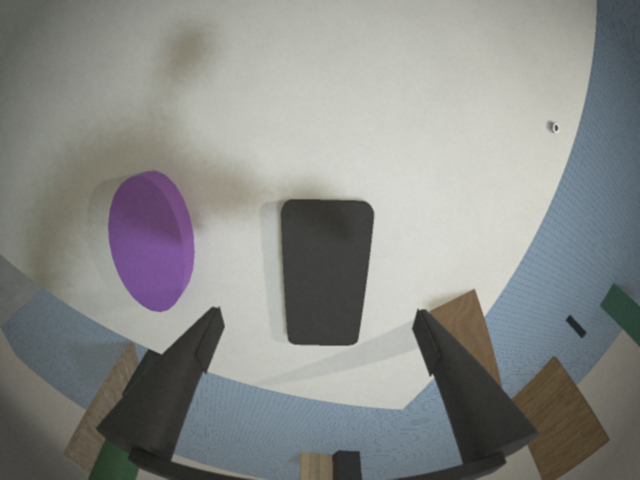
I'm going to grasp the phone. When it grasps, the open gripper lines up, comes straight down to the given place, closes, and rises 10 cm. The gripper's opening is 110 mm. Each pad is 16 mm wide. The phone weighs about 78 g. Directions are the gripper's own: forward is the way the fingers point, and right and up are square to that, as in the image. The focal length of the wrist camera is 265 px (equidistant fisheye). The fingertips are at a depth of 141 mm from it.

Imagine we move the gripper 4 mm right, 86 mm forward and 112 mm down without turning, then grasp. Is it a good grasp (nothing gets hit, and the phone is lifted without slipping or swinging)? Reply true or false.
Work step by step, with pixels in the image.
Open fingertips: (270, 343) and (373, 344)
Their height above the table: 3 mm
Way in: clear.
The fingers overlap it by 6 mm from their tips.
They only catch its edge, so the first finger pushes it aside.
Answer: false
